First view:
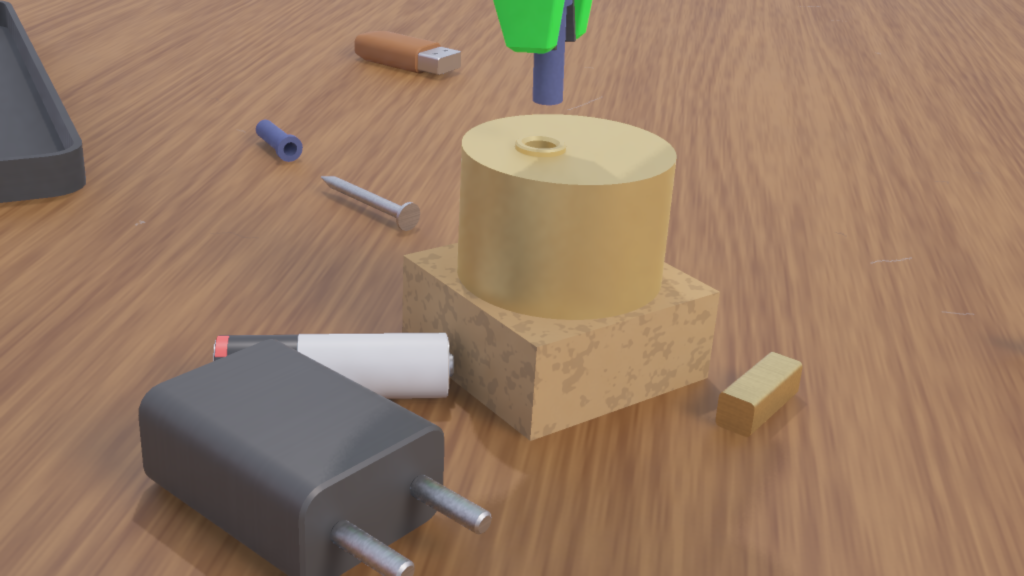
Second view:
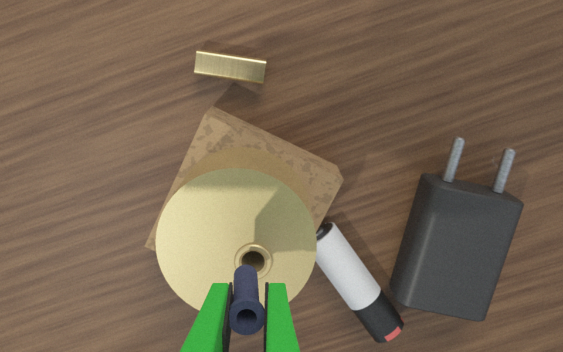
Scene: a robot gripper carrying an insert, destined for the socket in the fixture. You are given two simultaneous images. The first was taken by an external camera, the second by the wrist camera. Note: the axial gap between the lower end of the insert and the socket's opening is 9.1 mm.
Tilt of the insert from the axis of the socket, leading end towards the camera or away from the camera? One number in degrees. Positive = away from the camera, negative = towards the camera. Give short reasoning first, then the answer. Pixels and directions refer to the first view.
If it were straight, the insert would be seen about 74° from end-on
It's seen about 70° from end-on
Its rear end leans 74 - 70 = 4° towards the camera, so its leading end points away from the camera
Final answer: +4

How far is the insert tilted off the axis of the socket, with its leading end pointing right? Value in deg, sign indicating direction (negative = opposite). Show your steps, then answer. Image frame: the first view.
Leading end at (547, 100)
10 mm back along its center line: (549, 55)
If it were straight, that would be at (550, 54)
The difference has a component of 1.6 px left
At about 4.72 px/mm, that's 1.6 / 4.72 = 0.3 mm
Its rear end leans asin(0.3 / 10) = 2° that way, so its leading end points right
Final answer: +2

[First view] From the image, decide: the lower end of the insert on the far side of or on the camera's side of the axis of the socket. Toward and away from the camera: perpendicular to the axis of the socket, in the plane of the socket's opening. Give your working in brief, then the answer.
The first view: leading end at (547, 100), socket at (540, 142)
The second view: leading end at (245, 275), socket at (252, 262)
Let g be the gap along the axis, d the offset away from the first view's camera, and s the offset to the right in the first view
s ≈ 0.8 mm
In the first view it looks 9.1 mm out along the axis: 0.95 g + 0.32 d = 9.1
In the second view it looks -1.7 mm across the axis (right is positive): -0.85 d - 0.53 s = -1.7
Solving: g = 9.1 mm, d = 1.5 mm
Final answer: Far side
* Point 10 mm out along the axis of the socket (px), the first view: (543, 97)
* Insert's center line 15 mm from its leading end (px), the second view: (246, 301)
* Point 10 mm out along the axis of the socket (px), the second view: (251, 277)
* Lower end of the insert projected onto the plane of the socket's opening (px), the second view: (247, 262)
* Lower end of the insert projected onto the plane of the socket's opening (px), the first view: (544, 140)

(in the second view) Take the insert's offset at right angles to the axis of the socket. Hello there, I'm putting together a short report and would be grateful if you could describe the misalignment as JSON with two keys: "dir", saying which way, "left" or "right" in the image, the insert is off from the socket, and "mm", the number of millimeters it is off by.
{"dir": "left", "mm": 1.7}

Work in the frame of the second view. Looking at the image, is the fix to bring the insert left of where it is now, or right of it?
The fix is to bring it right.

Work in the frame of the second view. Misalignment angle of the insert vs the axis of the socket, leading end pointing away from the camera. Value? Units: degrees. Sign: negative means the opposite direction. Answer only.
0
